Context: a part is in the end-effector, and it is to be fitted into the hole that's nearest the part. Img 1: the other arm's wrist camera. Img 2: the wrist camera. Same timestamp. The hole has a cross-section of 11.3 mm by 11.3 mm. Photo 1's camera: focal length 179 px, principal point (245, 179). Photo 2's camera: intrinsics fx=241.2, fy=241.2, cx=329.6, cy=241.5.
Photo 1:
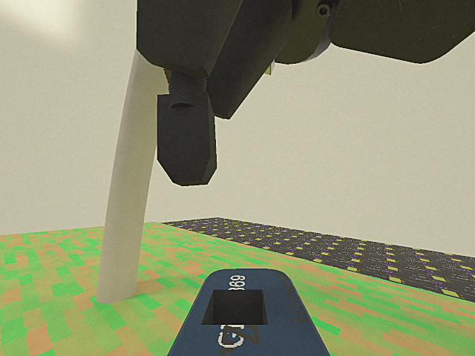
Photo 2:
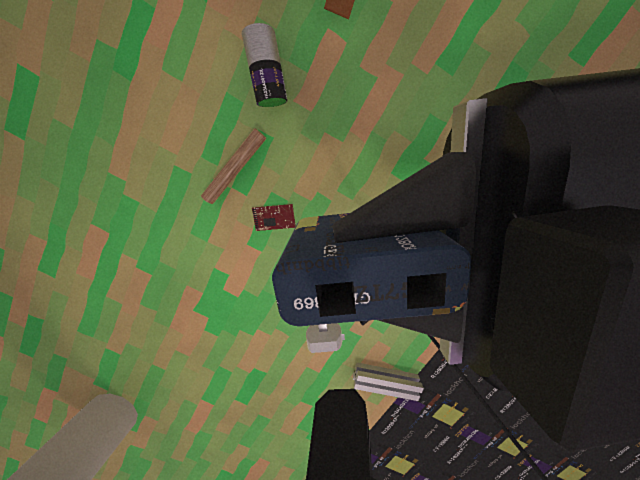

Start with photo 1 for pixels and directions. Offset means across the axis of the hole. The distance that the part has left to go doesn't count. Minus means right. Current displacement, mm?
9.3 mm
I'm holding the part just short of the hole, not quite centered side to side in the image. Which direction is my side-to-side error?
Leftward.
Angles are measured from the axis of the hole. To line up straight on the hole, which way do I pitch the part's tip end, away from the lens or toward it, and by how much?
Away from the lens, 4.9°
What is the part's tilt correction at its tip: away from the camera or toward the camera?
The tip needs 4.9° away from the camera.
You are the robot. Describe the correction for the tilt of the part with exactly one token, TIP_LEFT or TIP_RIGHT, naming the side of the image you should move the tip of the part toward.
TIP_LEFT
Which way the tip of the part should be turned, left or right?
It should be turned to the left.
